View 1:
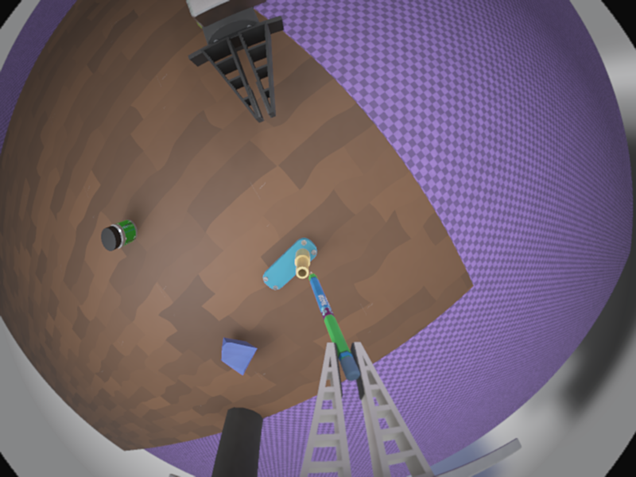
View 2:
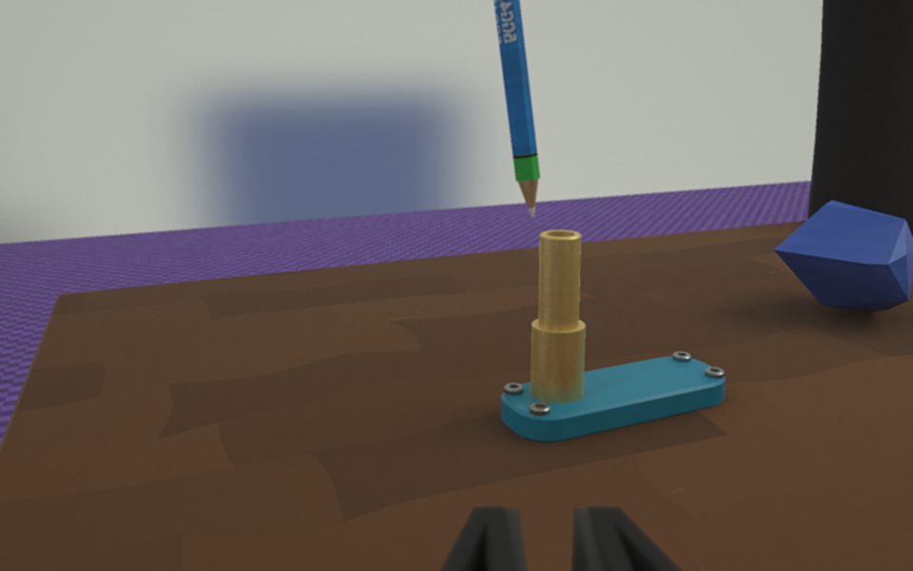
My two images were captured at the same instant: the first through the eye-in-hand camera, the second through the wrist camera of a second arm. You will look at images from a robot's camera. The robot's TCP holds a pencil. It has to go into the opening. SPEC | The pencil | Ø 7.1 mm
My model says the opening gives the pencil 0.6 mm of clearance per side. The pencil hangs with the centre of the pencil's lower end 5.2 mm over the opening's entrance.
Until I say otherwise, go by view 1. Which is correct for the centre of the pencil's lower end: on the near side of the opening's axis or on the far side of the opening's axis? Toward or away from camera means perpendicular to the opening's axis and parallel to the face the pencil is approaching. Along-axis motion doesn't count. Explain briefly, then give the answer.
View 1: leading end at (310, 271), opening at (302, 272)
View 2: leading end at (532, 216), opening at (560, 234)
Let g be the gap along the axis, d the offset away from view 1's camera, and s the offset to the right in view 1
s ≈ 7.6 mm
In view 1 it looks -1.1 mm out along the axis: 0.41 g + 0.91 d - 0.04 s = -1.1
In view 2 it looks 4.8 mm out along the axis: 0.98 g + 0.2 d + 0.04 s = 4.8
Solving: g = 5.2 mm, d = -3.2 mm
Answer: near side
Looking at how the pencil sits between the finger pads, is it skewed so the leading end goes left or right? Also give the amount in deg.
8° left
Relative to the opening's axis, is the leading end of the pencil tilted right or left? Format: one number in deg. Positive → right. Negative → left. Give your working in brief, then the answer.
Leading end at (310, 271)
50 mm back along its center line: (321, 299)
If it were straight, that would be at (312, 299)
The difference has a component of 9.5 px right
At about 1.39 px/mm, that's 9.5 / 1.39 = 6.8 mm
Its rear end leans asin(6.8 / 50) = 8° that way, so its leading end points left
Answer: -8
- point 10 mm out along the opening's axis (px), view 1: (302, 277)
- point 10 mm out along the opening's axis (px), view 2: (561, 199)
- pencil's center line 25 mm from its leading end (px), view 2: (522, 129)
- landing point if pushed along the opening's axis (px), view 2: (532, 234)
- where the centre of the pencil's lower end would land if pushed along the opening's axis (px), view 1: (310, 269)
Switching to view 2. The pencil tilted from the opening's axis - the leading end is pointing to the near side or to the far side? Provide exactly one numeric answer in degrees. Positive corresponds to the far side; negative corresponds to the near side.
-2
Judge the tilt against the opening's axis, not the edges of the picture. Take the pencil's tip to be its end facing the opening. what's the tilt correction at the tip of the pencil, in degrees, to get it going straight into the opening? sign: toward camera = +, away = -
-2°
